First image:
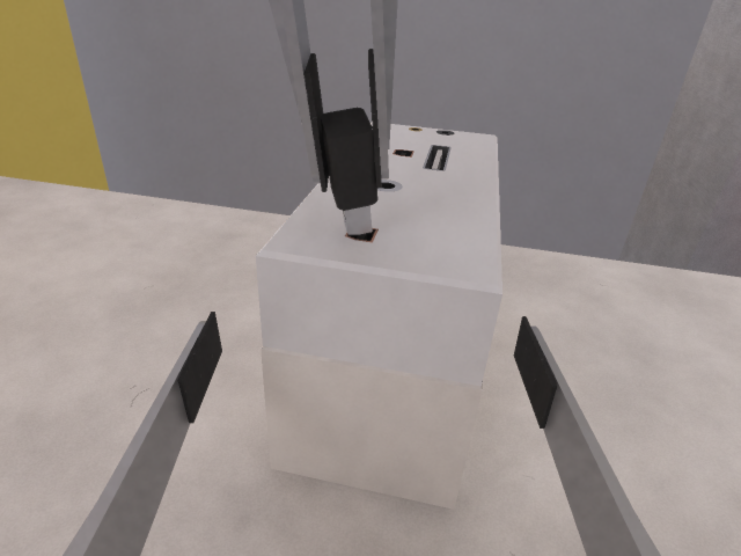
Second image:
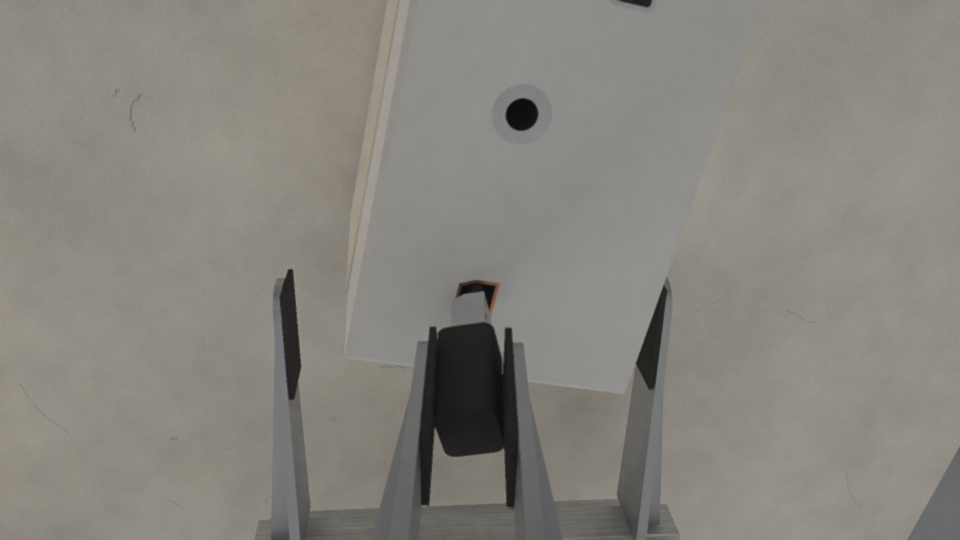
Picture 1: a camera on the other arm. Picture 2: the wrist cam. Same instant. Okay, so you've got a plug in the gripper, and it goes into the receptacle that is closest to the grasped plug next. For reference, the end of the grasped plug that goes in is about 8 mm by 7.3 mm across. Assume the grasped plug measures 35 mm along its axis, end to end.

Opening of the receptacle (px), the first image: (361, 233)
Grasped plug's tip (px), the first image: (357, 226)
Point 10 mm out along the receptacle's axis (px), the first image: (362, 203)
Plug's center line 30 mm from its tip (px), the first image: (347, 139)
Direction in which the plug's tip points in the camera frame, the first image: [0.07, 0.68, 0.73]
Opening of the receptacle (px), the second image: (475, 299)
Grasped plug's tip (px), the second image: (471, 306)
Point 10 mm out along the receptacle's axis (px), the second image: (481, 321)
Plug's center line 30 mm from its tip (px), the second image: (469, 413)
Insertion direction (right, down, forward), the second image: [-0.12, -0.42, 0.90]
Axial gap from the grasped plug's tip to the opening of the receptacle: 2.5 mm
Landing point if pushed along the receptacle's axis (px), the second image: (469, 301)
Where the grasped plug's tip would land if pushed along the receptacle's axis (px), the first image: (357, 233)

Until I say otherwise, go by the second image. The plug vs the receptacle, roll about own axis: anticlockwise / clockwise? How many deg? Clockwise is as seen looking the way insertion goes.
Anticlockwise, 25 deg

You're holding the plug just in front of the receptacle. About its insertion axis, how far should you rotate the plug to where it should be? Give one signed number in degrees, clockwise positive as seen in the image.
+25°

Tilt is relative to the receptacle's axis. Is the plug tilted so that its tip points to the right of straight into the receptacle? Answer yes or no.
yes

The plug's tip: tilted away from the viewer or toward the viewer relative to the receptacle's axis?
Toward

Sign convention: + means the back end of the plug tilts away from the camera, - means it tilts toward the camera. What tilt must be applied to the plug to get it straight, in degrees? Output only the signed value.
-13

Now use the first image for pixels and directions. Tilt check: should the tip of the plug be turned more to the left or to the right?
left

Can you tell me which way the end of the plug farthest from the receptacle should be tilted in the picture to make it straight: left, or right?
Right
